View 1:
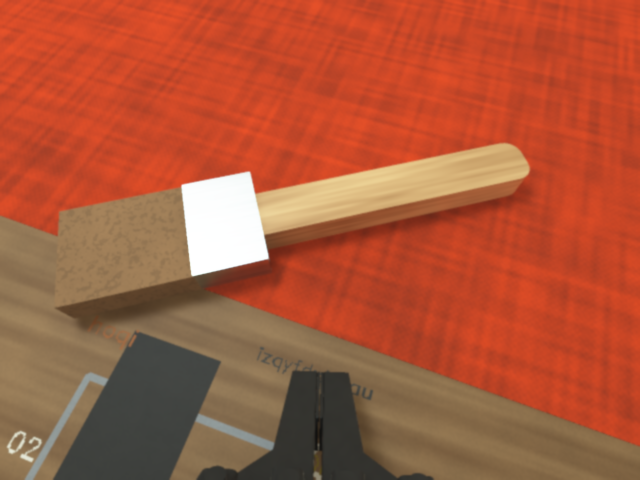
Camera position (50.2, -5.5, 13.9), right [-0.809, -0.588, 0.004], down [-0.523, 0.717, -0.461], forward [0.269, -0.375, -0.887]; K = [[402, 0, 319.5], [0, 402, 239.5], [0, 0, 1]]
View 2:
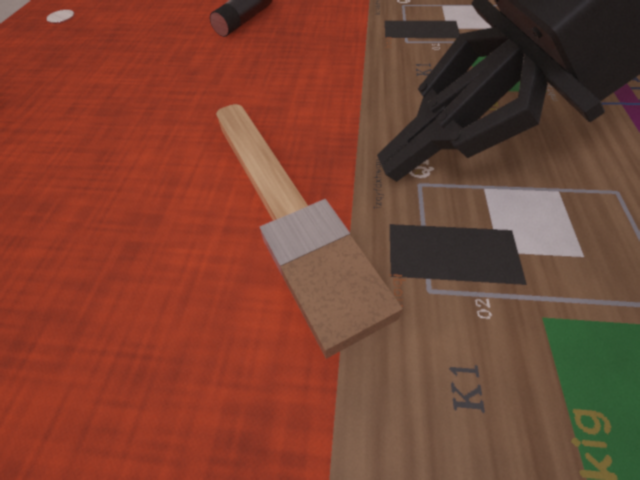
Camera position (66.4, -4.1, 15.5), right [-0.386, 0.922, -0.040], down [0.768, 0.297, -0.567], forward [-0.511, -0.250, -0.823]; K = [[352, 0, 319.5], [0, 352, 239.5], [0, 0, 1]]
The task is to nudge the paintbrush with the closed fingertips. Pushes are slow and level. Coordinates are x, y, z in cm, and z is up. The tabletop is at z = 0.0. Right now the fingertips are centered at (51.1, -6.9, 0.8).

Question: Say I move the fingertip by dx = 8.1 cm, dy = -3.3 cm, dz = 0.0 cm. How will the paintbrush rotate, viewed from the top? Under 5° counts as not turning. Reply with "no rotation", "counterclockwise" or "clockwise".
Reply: clockwise
